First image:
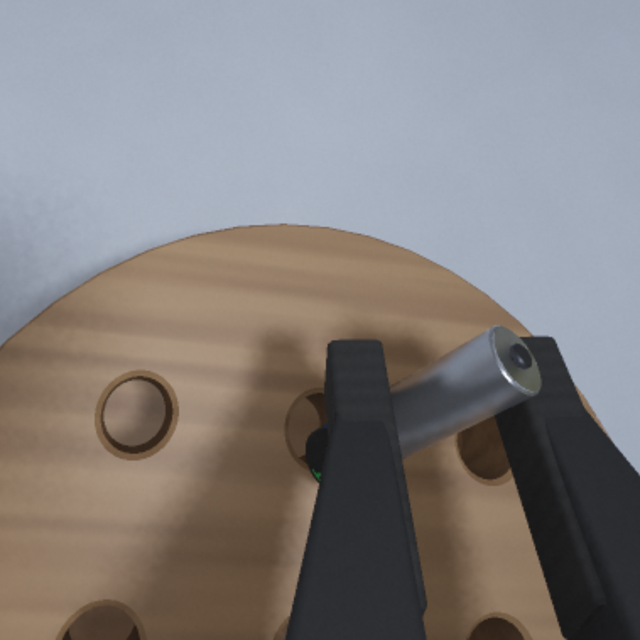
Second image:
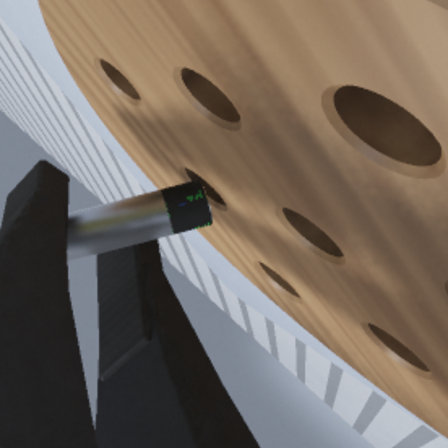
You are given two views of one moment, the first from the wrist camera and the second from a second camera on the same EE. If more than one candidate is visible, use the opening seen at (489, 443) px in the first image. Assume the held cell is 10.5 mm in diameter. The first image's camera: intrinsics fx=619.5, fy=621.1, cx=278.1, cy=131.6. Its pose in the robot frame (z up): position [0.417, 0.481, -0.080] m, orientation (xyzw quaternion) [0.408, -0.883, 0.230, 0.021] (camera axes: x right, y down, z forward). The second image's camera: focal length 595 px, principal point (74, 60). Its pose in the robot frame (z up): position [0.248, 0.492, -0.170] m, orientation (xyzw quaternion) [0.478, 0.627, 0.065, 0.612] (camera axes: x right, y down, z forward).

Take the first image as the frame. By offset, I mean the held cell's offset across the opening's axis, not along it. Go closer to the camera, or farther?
Farther.
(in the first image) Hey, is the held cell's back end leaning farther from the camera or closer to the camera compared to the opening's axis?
Farther
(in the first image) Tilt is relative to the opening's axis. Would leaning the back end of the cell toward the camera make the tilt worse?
No
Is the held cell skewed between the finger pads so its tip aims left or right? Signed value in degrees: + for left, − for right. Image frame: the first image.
+36
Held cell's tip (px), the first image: (326, 459)
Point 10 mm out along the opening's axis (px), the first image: (517, 446)
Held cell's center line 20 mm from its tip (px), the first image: (402, 419)
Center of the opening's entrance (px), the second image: (117, 82)
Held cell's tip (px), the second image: (206, 201)
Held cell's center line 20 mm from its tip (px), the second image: (122, 223)
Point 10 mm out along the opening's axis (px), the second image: (85, 113)
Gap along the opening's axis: 2.7 mm
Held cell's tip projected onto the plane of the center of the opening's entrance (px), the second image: (213, 193)
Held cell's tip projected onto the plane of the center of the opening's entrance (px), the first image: (322, 458)
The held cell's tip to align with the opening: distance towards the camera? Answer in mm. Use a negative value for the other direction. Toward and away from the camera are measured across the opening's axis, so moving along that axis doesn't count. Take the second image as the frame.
+12.1
